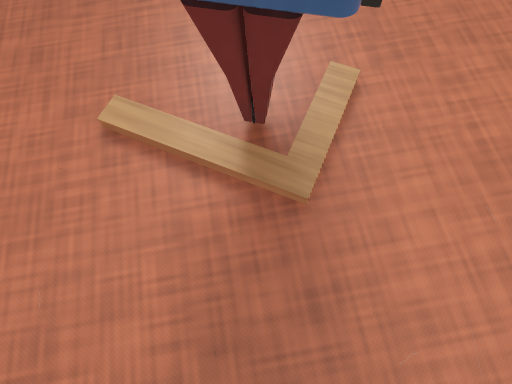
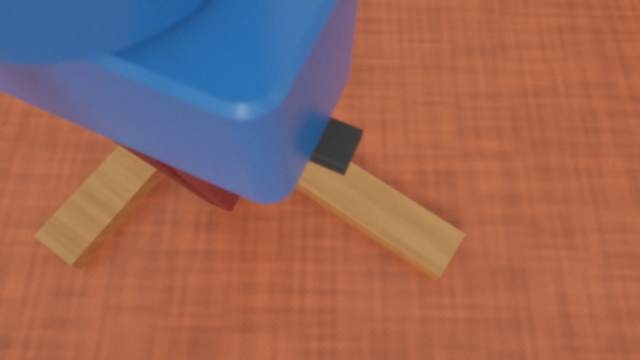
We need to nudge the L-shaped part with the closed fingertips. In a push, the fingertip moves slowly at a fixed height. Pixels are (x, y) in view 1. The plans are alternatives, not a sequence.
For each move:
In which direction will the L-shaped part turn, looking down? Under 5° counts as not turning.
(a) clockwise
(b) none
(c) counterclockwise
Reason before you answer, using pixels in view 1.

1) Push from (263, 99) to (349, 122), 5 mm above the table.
Center of mass: (248, 134)
Looking along the push, its line passes 33 mm left of the center of mass.
Pushing on the left turns it clockwise.
Answer: a

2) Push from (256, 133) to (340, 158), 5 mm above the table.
Center of mass: (248, 134)
Looking along the push, its line passes 3 mm left of the center of mass.
That leaves almost no lever to turn it.
Answer: b

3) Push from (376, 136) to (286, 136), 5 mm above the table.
Center of mass: (248, 134)
Looking along the push, its line passes 2 mm left of the center of mass.
That leaves almost no lever to turn it.
Answer: b
